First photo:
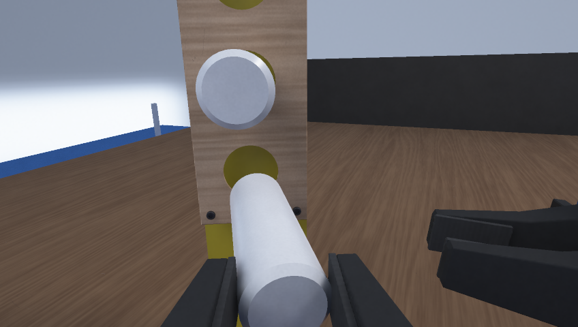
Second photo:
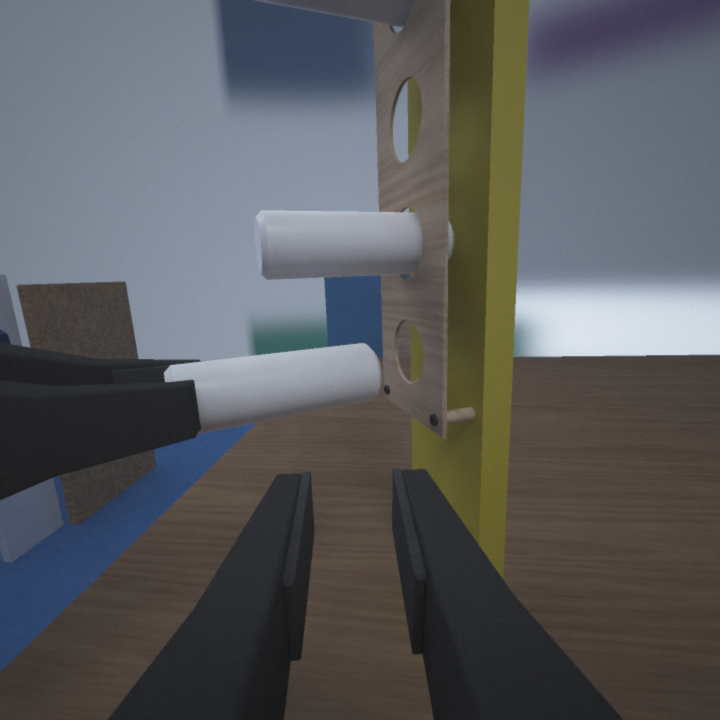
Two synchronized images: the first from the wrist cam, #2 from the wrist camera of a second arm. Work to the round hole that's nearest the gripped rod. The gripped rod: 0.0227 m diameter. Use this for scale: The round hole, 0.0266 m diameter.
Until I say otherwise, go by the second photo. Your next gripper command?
Swing the gripped rod's tail end 7° to the far side, pivoting on its leading end. Shift the gripped rod 5.9 mm toward the top of the picture. Then guide it straight in.
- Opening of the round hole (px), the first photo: (250, 172)
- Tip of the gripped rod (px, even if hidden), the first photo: (256, 196)
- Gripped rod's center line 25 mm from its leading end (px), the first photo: (263, 221)
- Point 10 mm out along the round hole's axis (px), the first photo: (250, 178)
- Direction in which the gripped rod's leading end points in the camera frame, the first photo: [-0.20, -0.27, 0.94]
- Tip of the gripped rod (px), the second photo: (369, 371)
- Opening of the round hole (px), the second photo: (407, 352)
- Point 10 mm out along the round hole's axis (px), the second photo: (385, 354)
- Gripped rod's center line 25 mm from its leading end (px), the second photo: (309, 380)
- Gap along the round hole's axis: 17.8 mm
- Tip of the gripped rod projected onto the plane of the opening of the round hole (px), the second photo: (410, 366)
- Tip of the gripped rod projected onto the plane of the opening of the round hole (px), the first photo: (256, 182)
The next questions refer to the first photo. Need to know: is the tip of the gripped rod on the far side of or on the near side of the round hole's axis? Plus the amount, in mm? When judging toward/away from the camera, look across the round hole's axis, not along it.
5.1 mm to the far side
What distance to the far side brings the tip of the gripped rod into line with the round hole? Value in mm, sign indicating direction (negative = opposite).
-5.1
